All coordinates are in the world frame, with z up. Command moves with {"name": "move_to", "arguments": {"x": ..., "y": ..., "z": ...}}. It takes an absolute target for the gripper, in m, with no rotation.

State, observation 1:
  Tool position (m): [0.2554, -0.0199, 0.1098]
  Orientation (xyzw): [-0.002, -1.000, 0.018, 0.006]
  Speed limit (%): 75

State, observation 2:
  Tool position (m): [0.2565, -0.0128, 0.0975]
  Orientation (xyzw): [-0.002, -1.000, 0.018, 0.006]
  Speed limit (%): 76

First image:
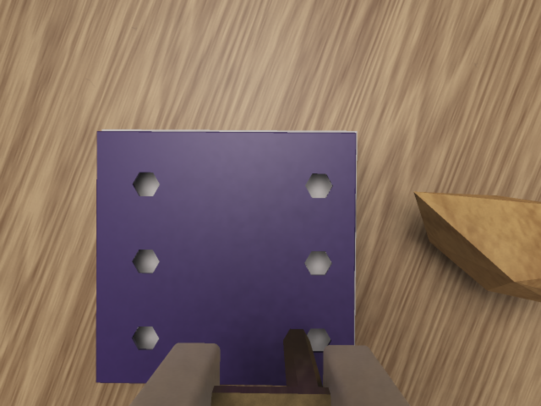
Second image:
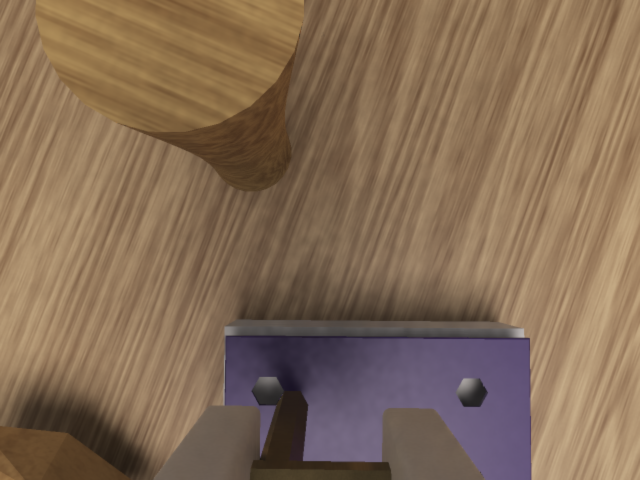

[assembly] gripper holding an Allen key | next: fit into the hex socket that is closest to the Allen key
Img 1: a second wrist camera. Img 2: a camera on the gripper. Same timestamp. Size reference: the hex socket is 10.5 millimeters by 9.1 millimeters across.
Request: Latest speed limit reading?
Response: 76%

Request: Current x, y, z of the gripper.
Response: [0.2565, -0.0128, 0.0975]
